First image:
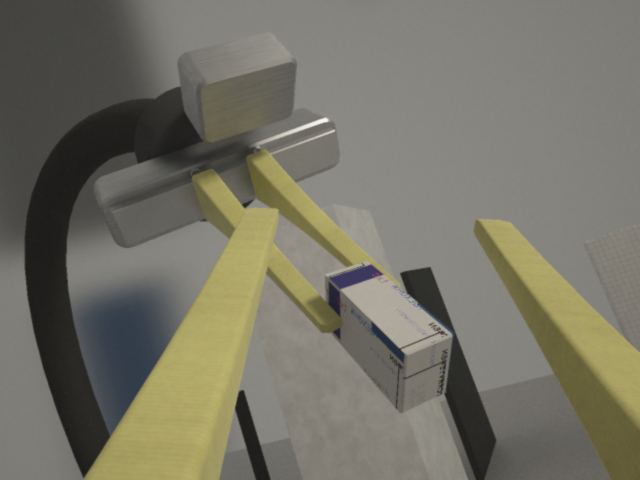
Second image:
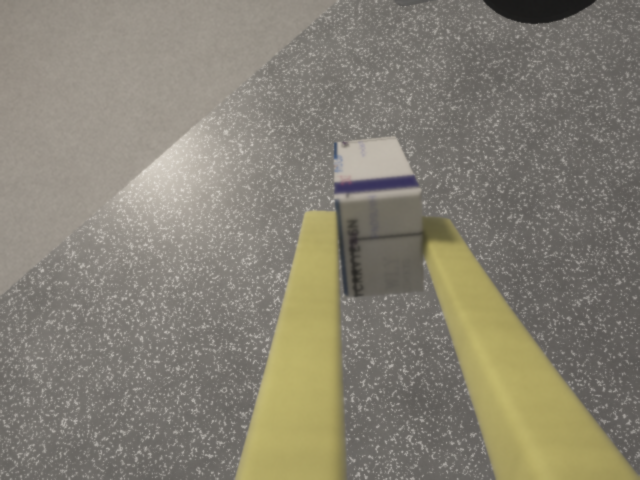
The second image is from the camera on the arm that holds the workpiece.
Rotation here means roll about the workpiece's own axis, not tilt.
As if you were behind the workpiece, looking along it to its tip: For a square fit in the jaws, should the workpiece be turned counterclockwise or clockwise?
Clockwise
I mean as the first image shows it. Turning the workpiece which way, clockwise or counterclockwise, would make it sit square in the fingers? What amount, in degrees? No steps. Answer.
Counterclockwise, 9 degrees
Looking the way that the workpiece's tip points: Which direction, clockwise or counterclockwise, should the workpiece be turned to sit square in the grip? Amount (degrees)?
Clockwise, 9 degrees
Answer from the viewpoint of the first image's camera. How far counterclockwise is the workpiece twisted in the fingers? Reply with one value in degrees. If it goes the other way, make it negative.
-9
